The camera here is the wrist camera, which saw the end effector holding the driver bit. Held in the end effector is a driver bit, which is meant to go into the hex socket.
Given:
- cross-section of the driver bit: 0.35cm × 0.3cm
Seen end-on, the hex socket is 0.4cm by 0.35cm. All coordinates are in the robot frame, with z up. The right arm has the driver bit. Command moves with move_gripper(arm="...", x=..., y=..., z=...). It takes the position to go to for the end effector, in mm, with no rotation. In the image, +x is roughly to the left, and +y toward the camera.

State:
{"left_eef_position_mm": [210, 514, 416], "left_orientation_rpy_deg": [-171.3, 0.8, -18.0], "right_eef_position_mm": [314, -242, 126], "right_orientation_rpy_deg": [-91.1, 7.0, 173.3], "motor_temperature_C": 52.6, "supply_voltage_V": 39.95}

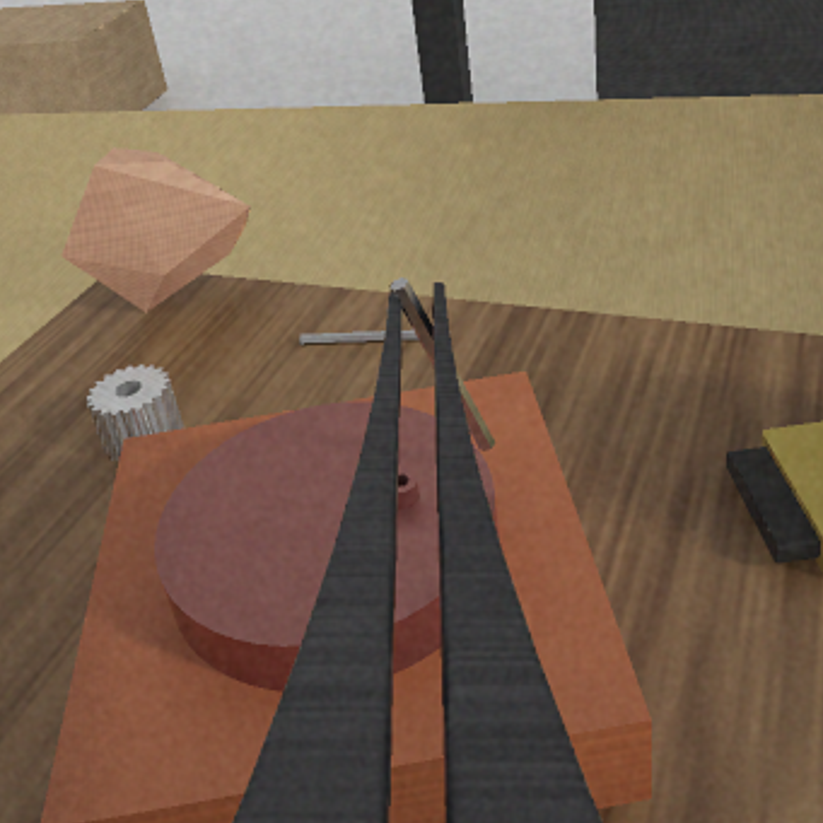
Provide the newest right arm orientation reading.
[-91.1, 7.0, 173.3]
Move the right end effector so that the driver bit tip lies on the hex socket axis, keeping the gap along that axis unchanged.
move_gripper(arm="right", x=332, y=-240, z=126)
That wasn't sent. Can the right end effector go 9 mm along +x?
move_gripper(arm="right", x=323, y=-242, z=126)
